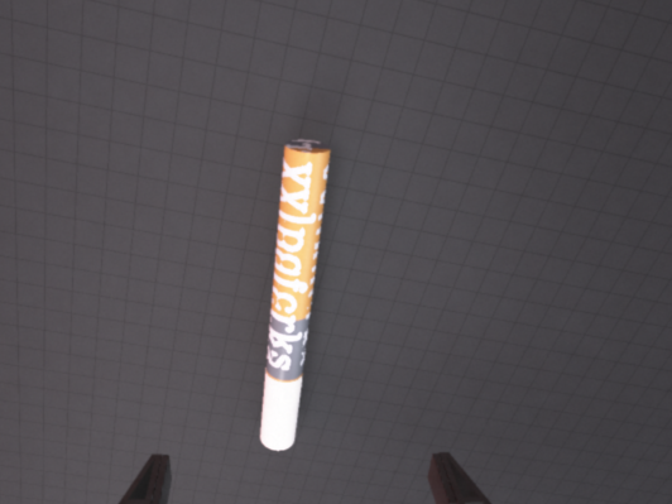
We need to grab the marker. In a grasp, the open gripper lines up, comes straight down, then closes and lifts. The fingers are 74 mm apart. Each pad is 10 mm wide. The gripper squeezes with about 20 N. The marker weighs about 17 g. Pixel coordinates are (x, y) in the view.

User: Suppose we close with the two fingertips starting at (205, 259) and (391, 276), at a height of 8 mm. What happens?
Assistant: It's held firmly, and lifts cleanly.
